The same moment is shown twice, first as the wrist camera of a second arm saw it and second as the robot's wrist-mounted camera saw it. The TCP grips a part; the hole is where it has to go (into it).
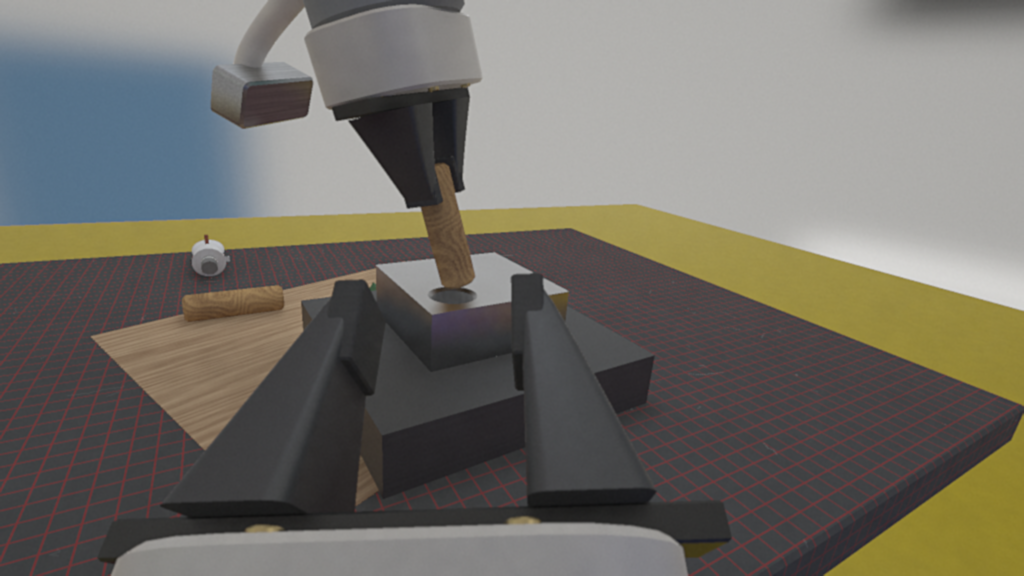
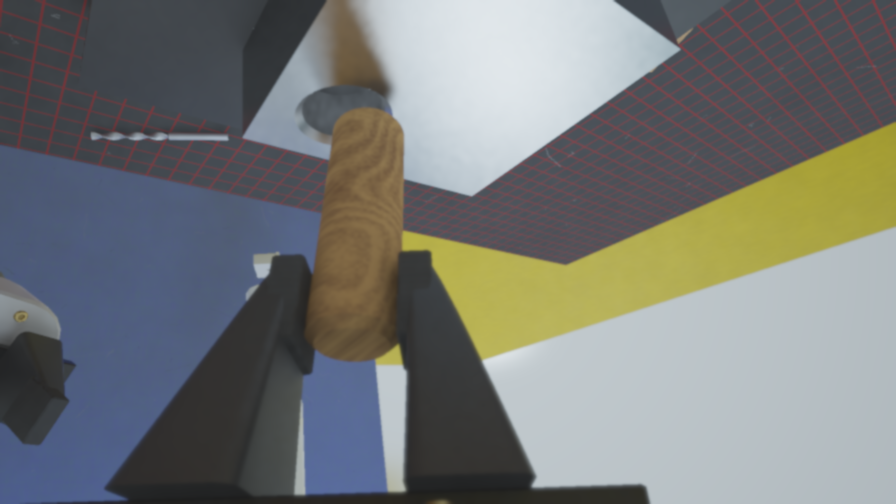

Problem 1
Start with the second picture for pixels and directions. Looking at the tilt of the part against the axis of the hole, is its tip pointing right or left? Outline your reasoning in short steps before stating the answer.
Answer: Tip at (369, 131)
50 mm back along its center line: (357, 284)
If it were straight, that would be at (388, 304)
The difference has a component of 28.6 px left
At about 4.4 px/mm, that's 28.6 / 4.4 = 6.5 mm
Its back end leans asin(6.5 / 50) = 7° that way, so its tip points right
Answer: right
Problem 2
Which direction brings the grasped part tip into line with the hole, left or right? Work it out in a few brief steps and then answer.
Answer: Tip at (369, 131), hole at (344, 118)
Gap along the axis ≈ 4.9 mm
Pushed straight in, it lands at (367, 117)
Its miss has a component of 23.3 px right
Scale that way ≈ 3.62 px/mm
Offset = 23.3 / 3.62 = 6.4 mm
Answer: left
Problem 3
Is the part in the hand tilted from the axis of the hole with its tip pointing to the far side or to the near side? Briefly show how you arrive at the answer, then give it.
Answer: If it were straight, the part would be seen about 54° from end-on
It's seen about 41° from end-on
Its back end leans 54 - 41 = 13° to the near side, so its tip points to the far side
Answer: far side
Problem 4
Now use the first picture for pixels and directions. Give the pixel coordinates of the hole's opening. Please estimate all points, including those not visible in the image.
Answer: (452, 294)
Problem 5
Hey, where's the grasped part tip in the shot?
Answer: (459, 283)
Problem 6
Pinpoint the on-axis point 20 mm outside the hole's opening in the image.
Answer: (453, 259)
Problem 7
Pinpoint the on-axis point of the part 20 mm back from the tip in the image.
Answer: (450, 249)
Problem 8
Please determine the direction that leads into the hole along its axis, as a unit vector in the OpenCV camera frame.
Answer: [-0.07, 0.95, 0.31]
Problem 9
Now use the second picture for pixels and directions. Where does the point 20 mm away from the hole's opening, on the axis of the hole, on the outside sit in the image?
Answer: (350, 180)
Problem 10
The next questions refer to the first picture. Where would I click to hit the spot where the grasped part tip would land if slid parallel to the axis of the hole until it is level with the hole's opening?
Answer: (459, 291)
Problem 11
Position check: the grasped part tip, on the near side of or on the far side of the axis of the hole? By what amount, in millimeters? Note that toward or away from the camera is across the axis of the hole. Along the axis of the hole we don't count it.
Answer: 5.5 mm to the far side
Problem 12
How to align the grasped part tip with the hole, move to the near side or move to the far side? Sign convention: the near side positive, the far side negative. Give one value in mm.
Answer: +5.5
